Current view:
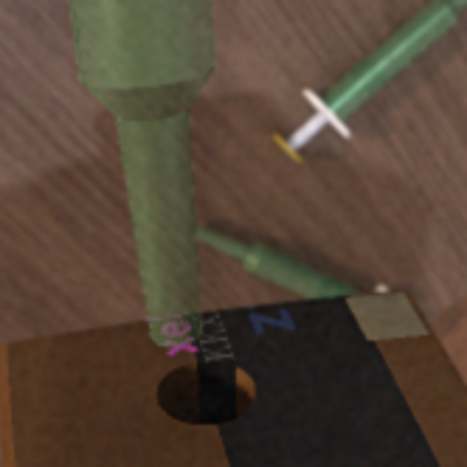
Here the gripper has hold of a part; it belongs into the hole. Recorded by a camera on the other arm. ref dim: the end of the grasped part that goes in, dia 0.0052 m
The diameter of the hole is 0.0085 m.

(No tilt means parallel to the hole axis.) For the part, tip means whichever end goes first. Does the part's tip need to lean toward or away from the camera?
It needs to lean away from the camera.
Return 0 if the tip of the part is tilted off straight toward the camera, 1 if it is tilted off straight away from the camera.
0
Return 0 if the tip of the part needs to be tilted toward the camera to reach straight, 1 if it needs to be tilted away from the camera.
1
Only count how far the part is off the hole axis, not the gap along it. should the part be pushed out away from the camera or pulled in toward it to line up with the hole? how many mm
pulled in toward the camera, 1 mm
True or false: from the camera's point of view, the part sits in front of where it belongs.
False
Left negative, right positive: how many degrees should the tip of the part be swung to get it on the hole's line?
-3°
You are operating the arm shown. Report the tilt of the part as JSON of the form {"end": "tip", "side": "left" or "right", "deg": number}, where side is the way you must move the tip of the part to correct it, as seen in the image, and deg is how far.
{"end": "tip", "side": "left", "deg": 3}
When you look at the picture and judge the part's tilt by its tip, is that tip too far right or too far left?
The tip is too far right.
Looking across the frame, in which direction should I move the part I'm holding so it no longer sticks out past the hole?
To the right.
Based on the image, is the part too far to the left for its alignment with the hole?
Yes
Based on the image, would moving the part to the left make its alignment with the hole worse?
Yes
